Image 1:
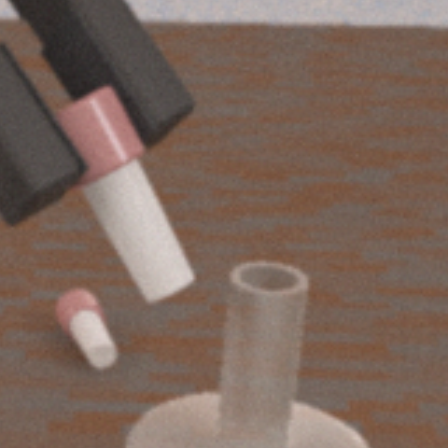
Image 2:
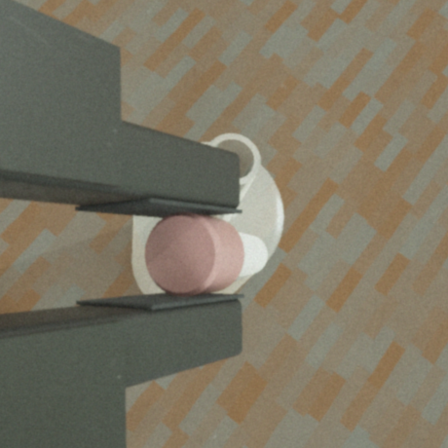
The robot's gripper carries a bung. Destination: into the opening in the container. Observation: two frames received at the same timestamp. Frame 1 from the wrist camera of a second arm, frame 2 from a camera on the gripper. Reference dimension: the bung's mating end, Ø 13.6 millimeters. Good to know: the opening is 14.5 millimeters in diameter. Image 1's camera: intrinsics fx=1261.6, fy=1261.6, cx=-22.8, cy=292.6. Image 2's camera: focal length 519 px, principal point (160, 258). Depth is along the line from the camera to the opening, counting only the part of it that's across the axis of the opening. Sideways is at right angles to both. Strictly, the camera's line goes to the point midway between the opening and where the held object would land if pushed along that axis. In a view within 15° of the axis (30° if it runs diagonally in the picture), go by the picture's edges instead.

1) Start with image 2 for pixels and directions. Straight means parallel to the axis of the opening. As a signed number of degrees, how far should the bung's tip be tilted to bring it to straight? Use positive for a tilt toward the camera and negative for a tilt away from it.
+29°
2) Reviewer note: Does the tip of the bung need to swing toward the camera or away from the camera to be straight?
The tip needs to swing 29° toward the camera.
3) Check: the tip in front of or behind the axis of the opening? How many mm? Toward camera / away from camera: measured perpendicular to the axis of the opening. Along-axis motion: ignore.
In front, 28.4 mm
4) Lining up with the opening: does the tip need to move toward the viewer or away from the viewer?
Away
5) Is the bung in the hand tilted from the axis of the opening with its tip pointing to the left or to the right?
Right
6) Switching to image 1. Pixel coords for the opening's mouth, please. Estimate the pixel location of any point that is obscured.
(269, 278)
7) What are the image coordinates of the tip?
(170, 289)
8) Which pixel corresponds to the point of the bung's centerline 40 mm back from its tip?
(86, 132)
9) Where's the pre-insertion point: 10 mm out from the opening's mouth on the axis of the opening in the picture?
(273, 240)
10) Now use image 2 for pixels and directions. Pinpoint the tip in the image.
(248, 254)
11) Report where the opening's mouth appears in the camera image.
(232, 159)
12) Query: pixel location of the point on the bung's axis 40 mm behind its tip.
(192, 254)
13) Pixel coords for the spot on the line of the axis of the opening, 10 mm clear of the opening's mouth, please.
(239, 145)
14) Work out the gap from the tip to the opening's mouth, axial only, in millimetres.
7.1 mm
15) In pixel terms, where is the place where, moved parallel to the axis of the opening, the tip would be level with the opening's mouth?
(243, 260)
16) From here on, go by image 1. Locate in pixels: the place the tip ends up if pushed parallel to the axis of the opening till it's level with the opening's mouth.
(168, 317)
